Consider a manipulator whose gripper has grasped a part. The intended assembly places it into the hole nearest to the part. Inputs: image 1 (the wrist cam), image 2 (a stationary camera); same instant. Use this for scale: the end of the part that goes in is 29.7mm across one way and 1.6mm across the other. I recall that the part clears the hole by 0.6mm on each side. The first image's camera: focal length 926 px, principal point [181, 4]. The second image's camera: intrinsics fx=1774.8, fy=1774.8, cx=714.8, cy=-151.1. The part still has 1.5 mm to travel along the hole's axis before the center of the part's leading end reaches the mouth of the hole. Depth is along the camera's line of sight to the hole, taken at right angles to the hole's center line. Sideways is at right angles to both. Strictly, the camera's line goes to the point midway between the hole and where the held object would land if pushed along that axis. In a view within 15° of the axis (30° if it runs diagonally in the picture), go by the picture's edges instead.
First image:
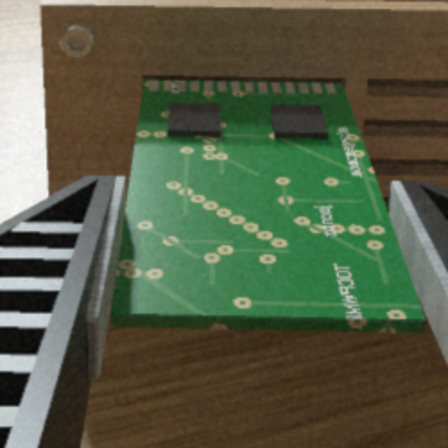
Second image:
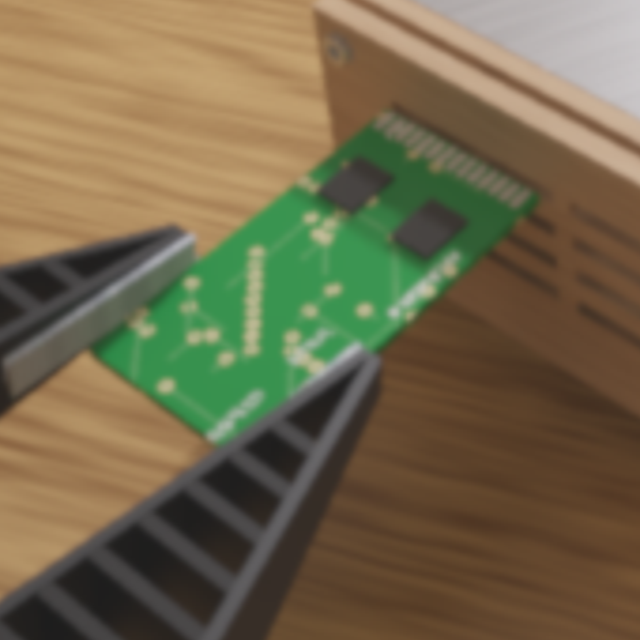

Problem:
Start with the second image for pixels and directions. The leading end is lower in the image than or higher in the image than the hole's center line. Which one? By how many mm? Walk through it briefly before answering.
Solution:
Leading end at [462, 154], hole at [470, 151]
Gap along the axis ≈ 1.5 mm
Pushed straight in, it lands at [469, 148]
Its miss has a component of 3.5 px toward the top of the picture
Scale that way ≈ 6.89 px/mm
Offset = 3.5 / 6.89 = 0.5 mm
Final answer: 0.5 mm higher
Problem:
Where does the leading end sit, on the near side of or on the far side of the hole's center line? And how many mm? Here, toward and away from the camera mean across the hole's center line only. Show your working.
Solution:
The second image: leading end at [462, 154], hole at [470, 151]
The first image: leading end at [242, 85], hole at [243, 85]
Let g be the gap along the axis, d the offset away from the second image's camera, and s the offset downward in the second image
s ≈ -0.5 mm
In the second image it looks 1.1 mm out along the axis: 0.87 g + 0.5 d = 1.1
In the first image it looks -0.1 mm across the axis (right is positive): -0.68 d + 0.73 s = -0.1
Solving: g = 1.5 mm, d = -0.4 mm
Final answer: 0.4 mm to the near side
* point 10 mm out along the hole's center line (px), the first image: [246, 114]
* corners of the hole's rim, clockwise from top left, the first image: [141, 75], [346, 78], [345, 95], [141, 92]
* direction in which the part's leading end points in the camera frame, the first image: [0.02, -0.33, 0.94]
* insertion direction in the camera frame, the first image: [0.02, -0.33, 0.94]
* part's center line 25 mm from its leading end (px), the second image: [338, 261]
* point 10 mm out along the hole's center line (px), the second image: [423, 192]
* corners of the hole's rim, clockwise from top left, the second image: [391, 100], [552, 191], [553, 205], [393, 114]
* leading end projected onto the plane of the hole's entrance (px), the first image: [242, 81]
